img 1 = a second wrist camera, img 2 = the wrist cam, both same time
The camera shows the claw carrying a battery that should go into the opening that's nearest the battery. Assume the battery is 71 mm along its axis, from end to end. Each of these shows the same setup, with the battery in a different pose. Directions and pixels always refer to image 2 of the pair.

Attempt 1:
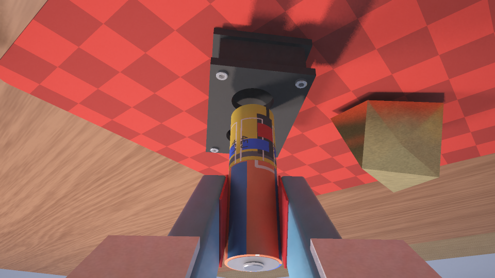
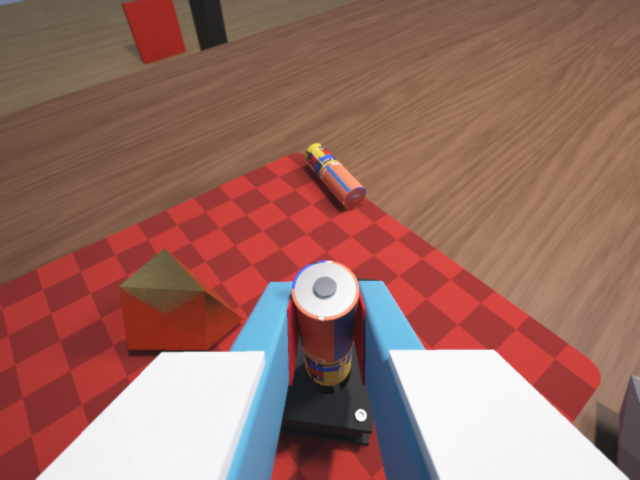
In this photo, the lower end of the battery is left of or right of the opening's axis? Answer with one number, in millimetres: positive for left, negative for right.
0.0
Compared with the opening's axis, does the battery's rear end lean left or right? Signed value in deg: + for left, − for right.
1
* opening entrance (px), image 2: (328,371)
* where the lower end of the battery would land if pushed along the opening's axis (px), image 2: (328,371)

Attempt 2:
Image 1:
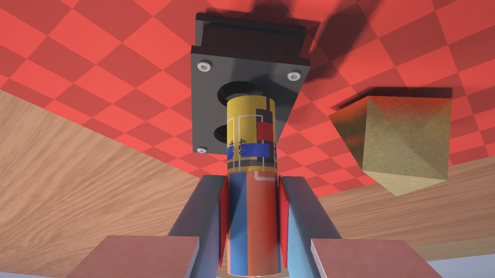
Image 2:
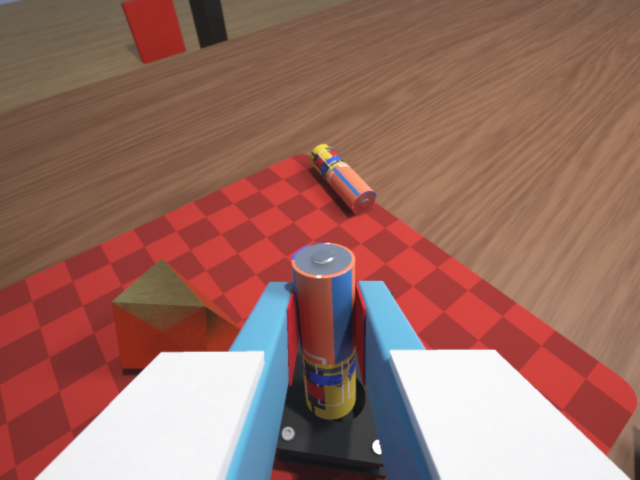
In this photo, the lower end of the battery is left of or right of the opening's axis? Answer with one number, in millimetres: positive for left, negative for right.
4.5
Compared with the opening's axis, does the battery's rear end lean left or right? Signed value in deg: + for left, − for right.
3
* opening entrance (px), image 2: (341,395)
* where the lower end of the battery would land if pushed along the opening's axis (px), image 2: (330,401)

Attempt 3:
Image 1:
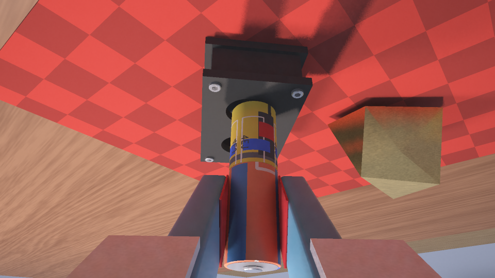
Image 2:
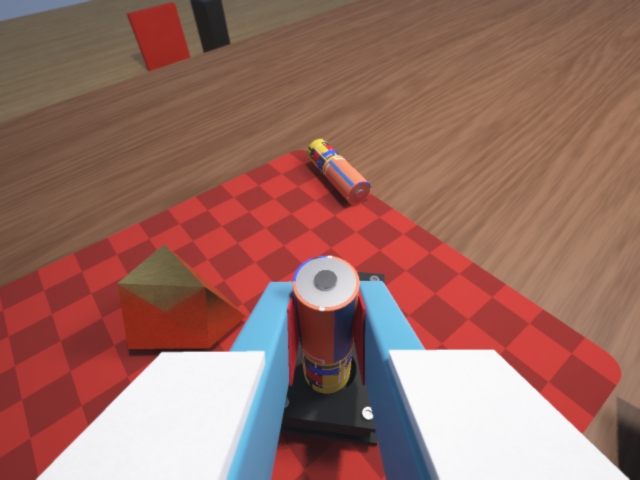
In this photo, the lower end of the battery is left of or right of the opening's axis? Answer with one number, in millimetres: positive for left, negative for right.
3.1
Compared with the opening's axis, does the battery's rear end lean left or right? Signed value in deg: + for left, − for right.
-1
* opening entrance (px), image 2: (333,368)
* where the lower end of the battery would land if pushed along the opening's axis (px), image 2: (327,372)

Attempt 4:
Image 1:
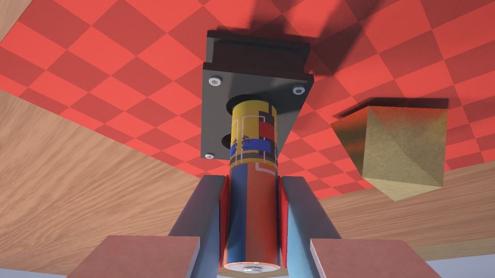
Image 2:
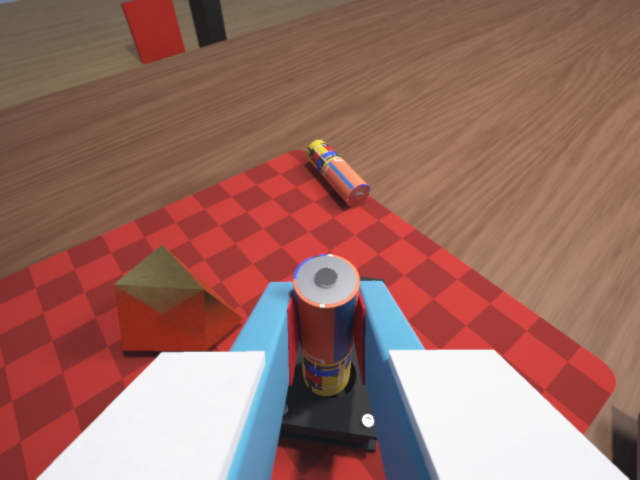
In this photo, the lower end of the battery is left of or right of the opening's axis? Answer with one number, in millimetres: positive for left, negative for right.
3.1
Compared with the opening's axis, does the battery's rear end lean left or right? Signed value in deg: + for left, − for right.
0
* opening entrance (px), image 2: (333,374)
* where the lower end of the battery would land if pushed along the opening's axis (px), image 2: (326,375)
